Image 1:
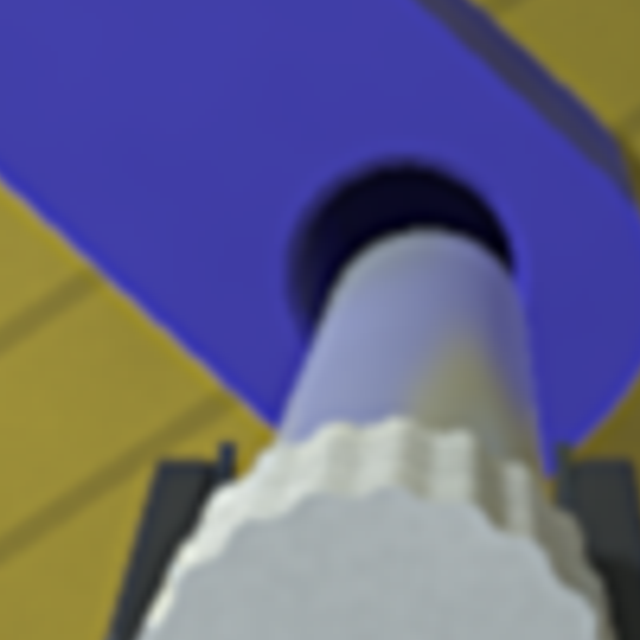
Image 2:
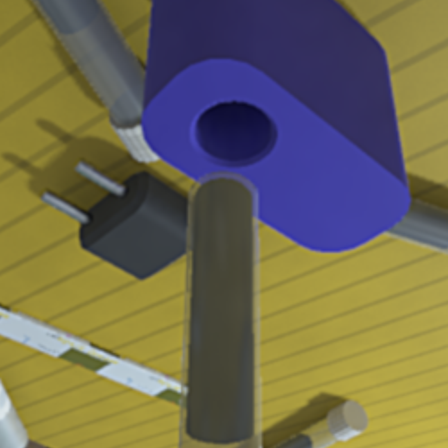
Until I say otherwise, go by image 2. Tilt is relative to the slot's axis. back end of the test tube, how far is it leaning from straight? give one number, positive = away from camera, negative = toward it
+2.9°
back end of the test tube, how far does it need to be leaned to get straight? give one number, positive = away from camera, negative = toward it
-2.9°
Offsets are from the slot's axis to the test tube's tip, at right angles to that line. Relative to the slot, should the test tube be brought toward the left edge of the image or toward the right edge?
It should be brought toward the right edge.
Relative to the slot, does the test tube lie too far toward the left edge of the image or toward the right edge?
It lies too far toward the left edge.
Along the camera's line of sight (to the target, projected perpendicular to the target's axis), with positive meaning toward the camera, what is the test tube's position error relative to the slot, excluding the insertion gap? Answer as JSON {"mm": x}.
{"mm": 1}
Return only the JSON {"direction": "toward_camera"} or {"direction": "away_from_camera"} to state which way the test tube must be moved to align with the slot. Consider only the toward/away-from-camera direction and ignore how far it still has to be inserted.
{"direction": "away_from_camera"}
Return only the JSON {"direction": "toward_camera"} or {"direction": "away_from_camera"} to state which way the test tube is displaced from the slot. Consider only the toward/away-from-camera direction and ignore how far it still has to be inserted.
{"direction": "toward_camera"}
